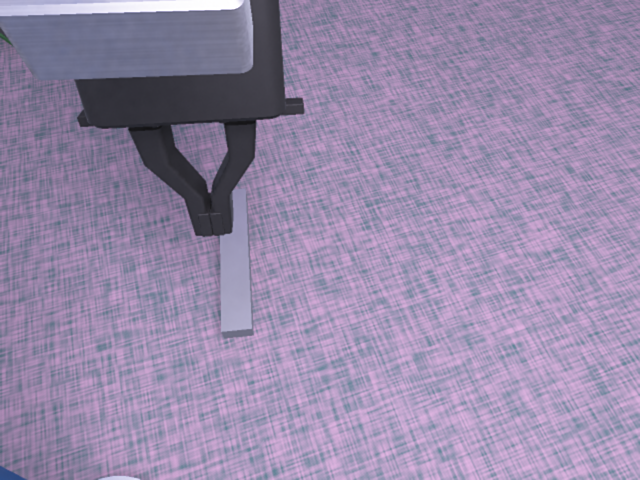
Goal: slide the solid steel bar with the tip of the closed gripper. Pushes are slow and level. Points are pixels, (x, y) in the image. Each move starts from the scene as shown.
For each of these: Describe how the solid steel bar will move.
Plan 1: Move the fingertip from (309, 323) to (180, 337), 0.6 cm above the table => It slides, and turns clockwise by about 40° (seen from above).
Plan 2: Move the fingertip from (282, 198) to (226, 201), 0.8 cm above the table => It slides, and turns counterclockwise by about 20° (seen from above).
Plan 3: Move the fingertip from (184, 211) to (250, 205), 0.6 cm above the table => It slides, and turns clockwise by about 25° (seen from above).
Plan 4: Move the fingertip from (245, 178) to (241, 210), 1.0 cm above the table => It slides along with almost no turn.
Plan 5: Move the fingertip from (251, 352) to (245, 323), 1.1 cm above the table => It slides along with almost no turn.
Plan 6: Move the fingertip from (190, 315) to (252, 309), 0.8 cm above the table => It slides, and turns counterclockwise by about 25° (seen from above).
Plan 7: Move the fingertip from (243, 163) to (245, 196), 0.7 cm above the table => It slides along with almost no turn.
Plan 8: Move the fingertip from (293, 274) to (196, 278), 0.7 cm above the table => It slides, and turns clockwise by about 40° (seen from above).
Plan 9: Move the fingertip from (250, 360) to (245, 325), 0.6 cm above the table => It slides along with almost no turn.
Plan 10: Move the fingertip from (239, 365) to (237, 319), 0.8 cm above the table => It slides along with almost no turn.
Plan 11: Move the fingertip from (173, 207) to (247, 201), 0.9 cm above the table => It slides, and turns clockwise by about 25° (seen from above).
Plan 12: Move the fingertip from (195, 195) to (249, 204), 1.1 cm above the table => It slides, and turns clockwise by about 25° (seen from above).
